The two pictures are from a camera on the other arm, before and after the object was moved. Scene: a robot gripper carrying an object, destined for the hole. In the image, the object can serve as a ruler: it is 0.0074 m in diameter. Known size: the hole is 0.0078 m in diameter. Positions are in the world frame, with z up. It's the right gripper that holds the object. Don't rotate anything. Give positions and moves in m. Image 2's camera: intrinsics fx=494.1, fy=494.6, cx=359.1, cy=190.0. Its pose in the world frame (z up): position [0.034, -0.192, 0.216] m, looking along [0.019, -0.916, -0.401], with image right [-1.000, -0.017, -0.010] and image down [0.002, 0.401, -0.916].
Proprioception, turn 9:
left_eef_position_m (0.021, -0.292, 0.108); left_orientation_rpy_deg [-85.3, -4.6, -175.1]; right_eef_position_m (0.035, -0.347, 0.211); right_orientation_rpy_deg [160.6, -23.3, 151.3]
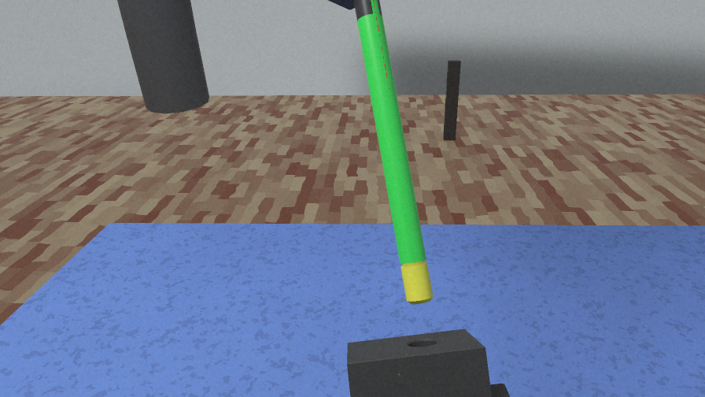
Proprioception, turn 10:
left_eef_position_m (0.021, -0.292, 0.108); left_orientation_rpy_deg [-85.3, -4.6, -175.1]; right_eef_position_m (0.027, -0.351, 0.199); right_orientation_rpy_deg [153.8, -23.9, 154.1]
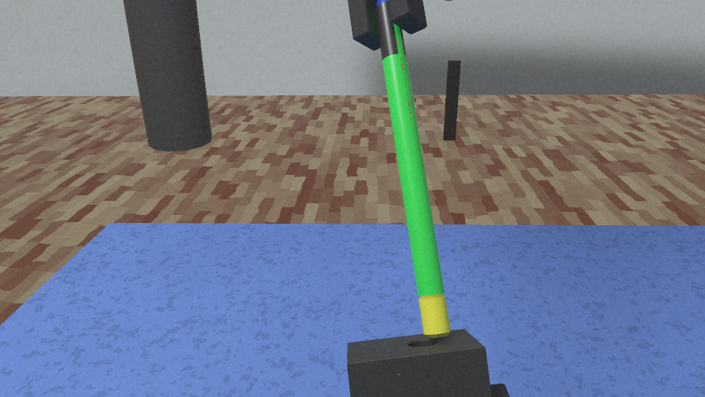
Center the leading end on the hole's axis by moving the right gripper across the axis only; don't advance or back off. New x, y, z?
(0.032, -0.349, 0.199)
